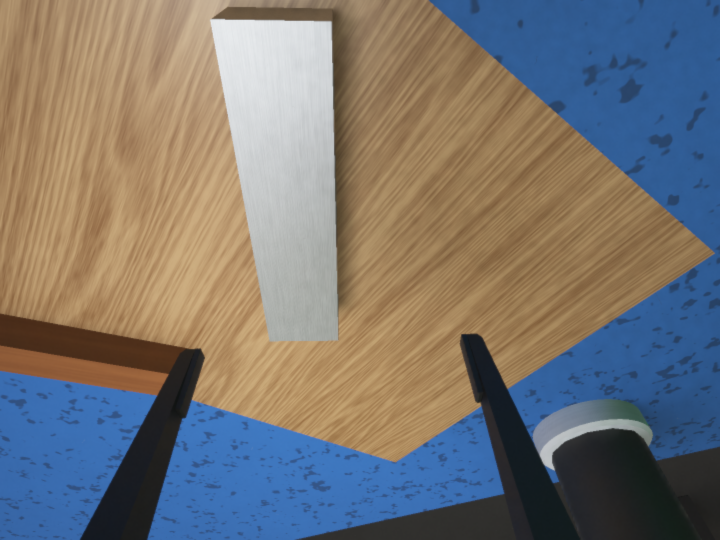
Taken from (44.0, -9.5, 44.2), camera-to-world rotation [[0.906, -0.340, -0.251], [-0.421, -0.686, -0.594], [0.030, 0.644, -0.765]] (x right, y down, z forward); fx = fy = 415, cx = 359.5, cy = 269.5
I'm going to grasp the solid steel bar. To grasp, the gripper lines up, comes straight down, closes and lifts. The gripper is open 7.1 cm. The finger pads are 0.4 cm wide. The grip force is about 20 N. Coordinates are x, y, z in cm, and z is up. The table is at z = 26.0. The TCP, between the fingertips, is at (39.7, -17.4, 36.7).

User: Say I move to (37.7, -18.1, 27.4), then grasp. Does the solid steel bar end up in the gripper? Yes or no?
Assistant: Yes

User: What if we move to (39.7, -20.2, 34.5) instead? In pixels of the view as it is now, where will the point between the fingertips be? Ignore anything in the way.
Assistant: (369, 341)
